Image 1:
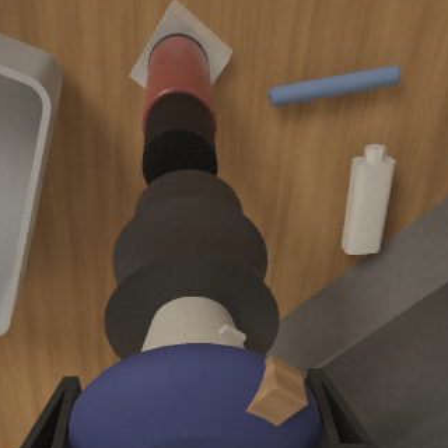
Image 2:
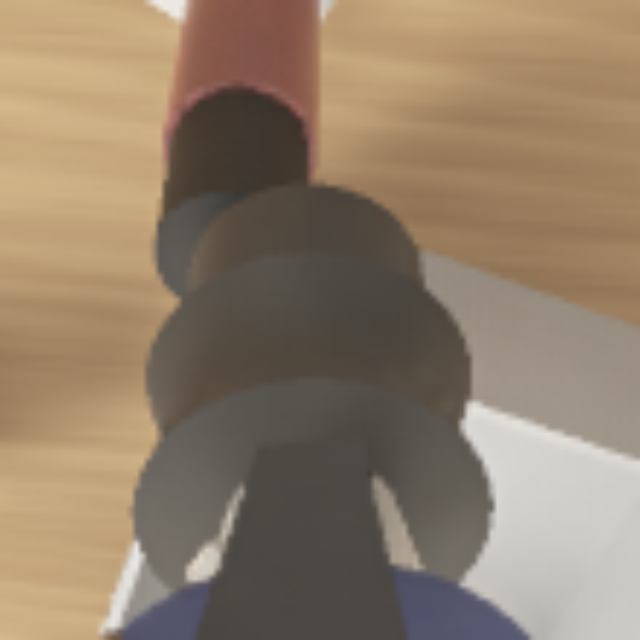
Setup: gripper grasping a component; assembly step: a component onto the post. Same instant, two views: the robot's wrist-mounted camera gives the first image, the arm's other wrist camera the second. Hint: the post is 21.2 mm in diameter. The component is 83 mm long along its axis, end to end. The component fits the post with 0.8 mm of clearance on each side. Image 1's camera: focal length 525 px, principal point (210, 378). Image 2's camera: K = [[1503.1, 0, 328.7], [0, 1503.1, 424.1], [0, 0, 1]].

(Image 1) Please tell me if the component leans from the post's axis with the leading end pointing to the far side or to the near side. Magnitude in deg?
2 deg to the near side
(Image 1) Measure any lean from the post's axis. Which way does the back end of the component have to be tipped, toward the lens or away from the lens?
Toward the lens
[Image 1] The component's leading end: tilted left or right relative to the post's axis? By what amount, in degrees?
0 deg
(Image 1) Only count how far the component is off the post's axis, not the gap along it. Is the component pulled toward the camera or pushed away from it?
pushed
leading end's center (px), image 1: (189, 221)
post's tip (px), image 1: (180, 168)
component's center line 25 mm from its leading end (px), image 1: (190, 275)
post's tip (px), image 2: (230, 256)
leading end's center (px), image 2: (306, 282)
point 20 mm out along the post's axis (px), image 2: (223, 346)
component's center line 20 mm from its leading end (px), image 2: (309, 378)
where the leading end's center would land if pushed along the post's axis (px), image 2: (307, 240)
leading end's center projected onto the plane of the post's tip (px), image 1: (188, 203)
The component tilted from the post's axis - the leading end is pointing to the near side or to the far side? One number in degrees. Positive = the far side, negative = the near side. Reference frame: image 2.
0
